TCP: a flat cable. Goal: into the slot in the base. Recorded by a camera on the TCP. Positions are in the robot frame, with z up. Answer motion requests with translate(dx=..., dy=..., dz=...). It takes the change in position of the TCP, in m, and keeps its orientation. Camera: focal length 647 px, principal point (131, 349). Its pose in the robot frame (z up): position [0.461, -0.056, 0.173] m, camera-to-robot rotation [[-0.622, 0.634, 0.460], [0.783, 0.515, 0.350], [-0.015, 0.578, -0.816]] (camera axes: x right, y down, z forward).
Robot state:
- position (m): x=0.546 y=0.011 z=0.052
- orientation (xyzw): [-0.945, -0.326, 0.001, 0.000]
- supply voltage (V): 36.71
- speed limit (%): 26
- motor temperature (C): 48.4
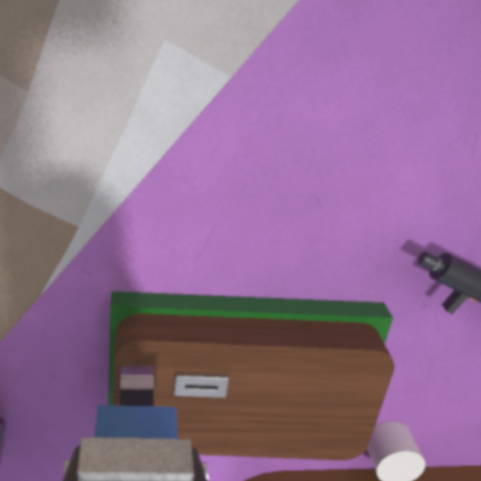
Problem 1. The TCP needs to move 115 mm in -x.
translate(dx=-0.115, dy=0.000, dz=0.000)
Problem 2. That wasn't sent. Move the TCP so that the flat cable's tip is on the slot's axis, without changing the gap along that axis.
translate(dx=-0.005, dy=0.020, dz=0.000)
